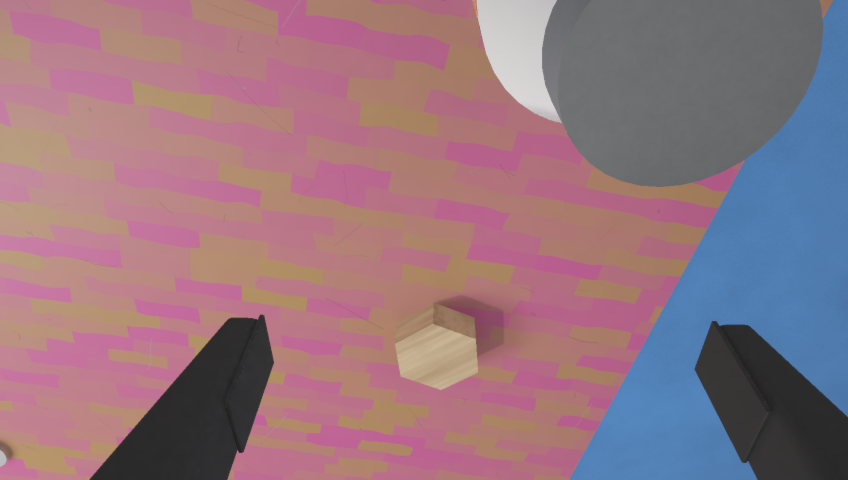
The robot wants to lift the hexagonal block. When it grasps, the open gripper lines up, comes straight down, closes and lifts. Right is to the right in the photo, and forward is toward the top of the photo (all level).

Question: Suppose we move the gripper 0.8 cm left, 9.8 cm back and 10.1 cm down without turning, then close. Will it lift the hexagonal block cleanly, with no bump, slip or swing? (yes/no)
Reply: yes

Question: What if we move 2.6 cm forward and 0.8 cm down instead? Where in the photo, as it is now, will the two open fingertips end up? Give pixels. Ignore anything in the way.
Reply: (259, 211) and (723, 215)
